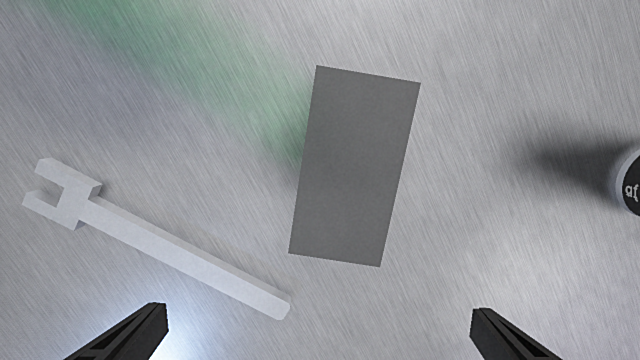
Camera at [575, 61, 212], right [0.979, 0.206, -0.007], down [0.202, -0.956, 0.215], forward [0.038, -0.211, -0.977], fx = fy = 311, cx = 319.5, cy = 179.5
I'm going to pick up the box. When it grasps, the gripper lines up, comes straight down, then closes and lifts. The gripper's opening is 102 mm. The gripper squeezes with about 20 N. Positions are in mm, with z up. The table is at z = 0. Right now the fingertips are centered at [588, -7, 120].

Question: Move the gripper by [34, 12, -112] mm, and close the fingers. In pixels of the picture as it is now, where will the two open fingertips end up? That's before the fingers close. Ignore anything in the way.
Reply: [298, 206] and [446, 208]

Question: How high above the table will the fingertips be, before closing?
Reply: 7 mm

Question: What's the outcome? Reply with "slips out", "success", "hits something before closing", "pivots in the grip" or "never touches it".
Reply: hits something before closing
